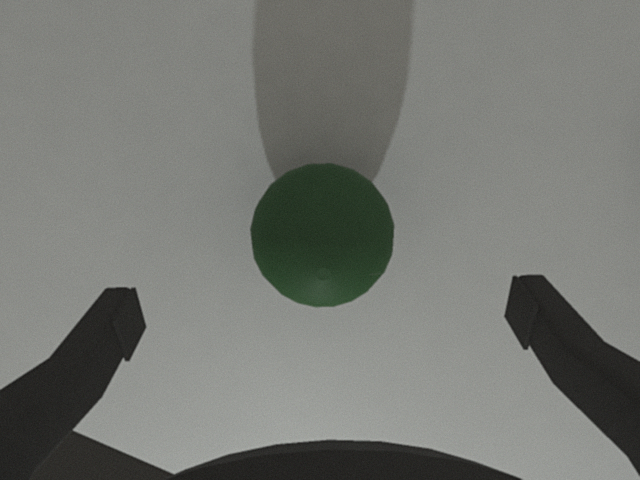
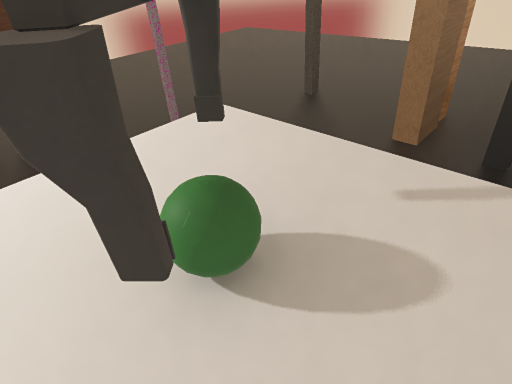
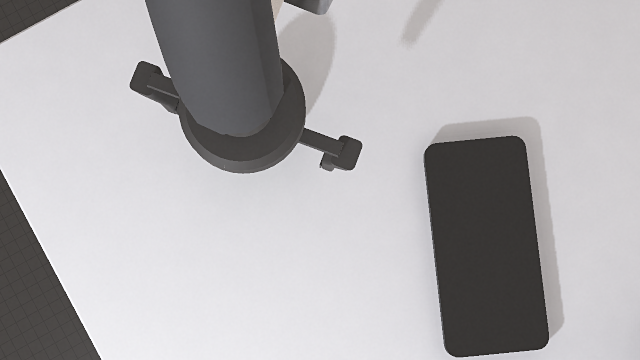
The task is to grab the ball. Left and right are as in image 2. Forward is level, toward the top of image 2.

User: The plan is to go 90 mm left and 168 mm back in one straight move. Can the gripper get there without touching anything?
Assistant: Yes.
